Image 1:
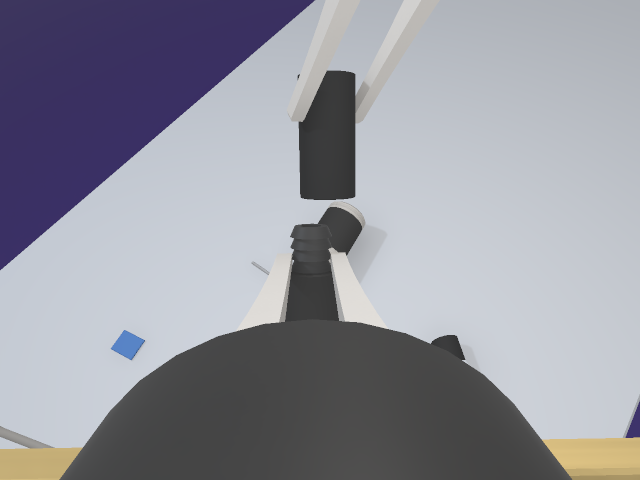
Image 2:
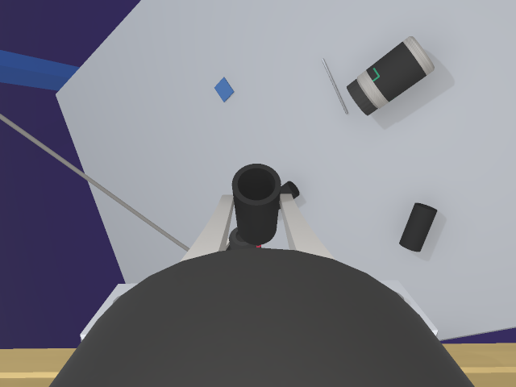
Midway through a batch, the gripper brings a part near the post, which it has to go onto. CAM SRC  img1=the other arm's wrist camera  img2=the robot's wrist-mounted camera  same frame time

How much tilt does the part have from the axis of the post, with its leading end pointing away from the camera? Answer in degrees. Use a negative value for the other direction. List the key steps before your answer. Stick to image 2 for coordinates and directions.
Leading end at (257, 226)
30 mm back along its center line: (256, 200)
If it were straight, that would be at (258, 199)
The difference has a component of 1.5 px toward the camera
At about 1.78 px/mm, that's 1.5 / 1.78 = 0.8 mm
Its tail end leans asin(0.8 / 30) = 2° that way, so its leading end points away from the camera
=> 2

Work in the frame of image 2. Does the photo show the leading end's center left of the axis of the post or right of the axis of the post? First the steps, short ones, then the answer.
Leading end at (257, 226), post at (242, 235)
Gap along the axis ≈ 10.8 mm
Pushed straight on, it lands at (256, 235)
Its miss has a component of 14.1 px right
Scale that way ≈ 1.71 px/mm
Offset = 14.1 / 1.71 = 8.2 mm
=> Right

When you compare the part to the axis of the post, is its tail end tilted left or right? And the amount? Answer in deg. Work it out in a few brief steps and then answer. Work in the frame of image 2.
Leading end at (257, 226)
30 mm back along its center line: (256, 200)
If it were straight, that would be at (258, 199)
The difference has a component of 1.5 px left
At about 2.07 px/mm, that's 1.5 / 2.07 = 0.7 mm
Its tail end leans asin(0.7 / 30) = 1° that way, so its leading end points right
=> 1° left
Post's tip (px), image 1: (310, 225)
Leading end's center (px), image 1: (327, 197)
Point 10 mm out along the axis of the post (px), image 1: (310, 200)
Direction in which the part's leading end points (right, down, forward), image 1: [0.02, 0.98, 0.20]
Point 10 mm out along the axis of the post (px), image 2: (242, 227)
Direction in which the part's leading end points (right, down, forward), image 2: [0.01, 0.51, 0.86]
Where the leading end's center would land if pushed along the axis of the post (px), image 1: (328, 224)

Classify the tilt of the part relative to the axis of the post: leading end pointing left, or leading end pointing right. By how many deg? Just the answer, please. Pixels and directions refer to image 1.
0°
